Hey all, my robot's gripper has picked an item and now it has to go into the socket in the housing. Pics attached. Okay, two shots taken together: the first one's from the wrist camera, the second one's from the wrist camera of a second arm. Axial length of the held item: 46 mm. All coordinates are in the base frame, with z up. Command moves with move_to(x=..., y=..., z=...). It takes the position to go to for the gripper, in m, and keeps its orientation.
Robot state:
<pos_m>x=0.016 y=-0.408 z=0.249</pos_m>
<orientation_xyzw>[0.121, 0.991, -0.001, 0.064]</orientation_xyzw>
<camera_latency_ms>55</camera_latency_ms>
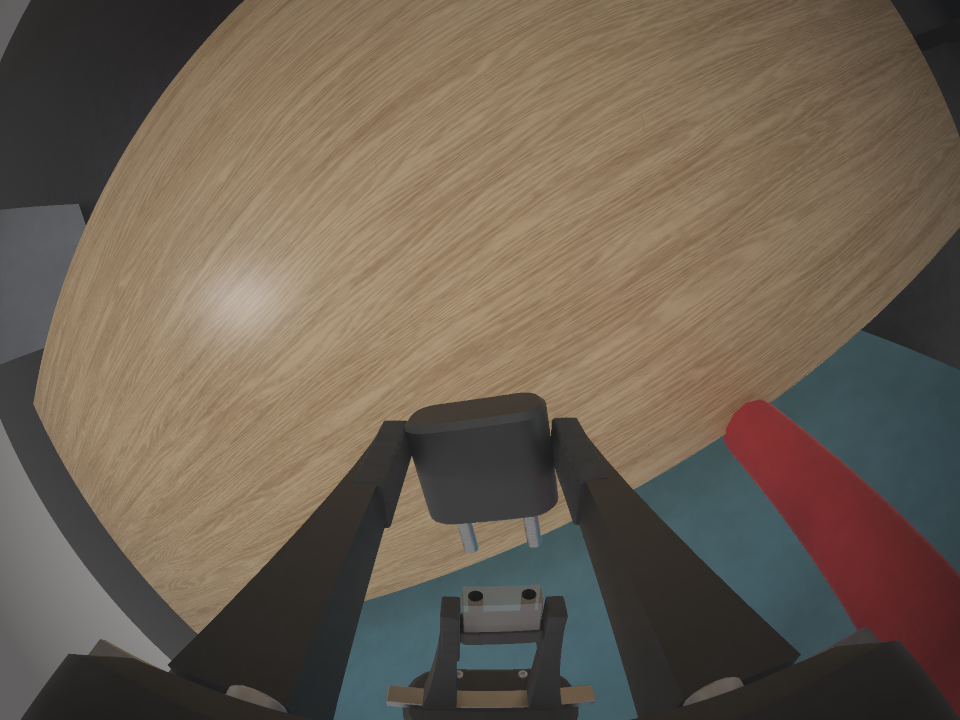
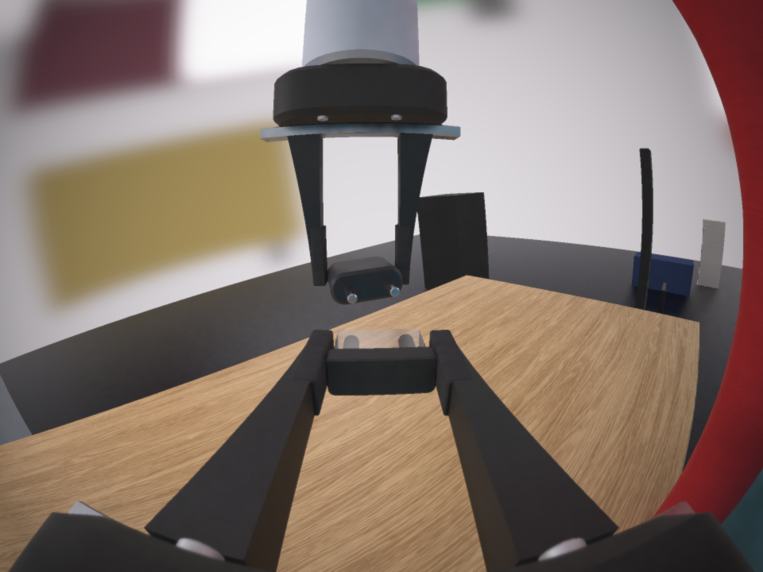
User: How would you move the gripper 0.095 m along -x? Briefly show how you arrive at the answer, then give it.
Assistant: Now at x=0.016 y=-0.408 z=0.249
Move by x=-0.095 y=0.000 z=0.000
x: 0.016 - 0.095 = -0.079
y: -0.408 + 0.000 = -0.408
z: 0.249 + 0.000 = 0.249
So: move_to(x=-0.079, y=-0.408, z=0.249)
